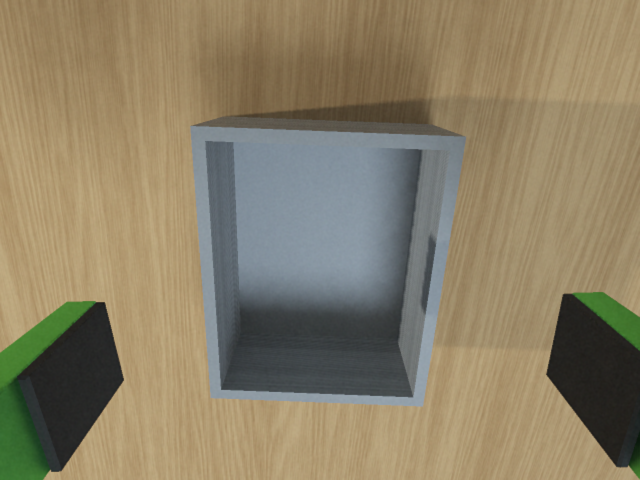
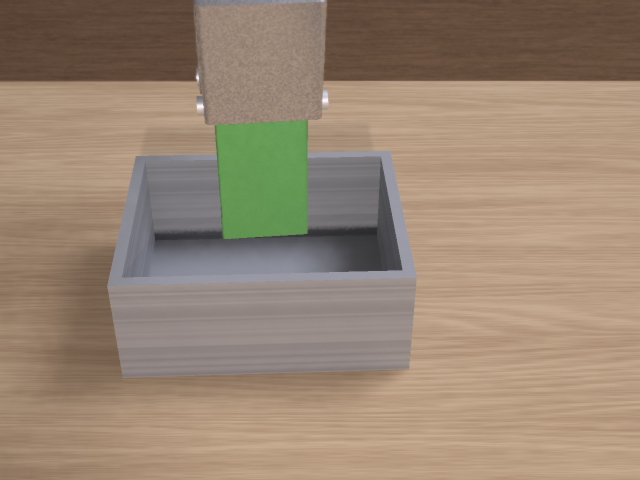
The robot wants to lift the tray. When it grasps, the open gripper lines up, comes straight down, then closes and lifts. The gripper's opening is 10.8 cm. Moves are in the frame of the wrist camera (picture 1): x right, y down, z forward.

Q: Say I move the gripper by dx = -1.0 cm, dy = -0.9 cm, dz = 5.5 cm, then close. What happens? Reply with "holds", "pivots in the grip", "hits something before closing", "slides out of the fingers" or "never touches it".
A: holds

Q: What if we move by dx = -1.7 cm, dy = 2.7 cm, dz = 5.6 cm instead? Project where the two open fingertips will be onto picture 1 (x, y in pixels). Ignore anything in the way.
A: (145, 373) and (424, 369)

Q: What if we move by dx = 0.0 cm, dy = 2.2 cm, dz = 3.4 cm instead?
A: (167, 382) and (493, 378)
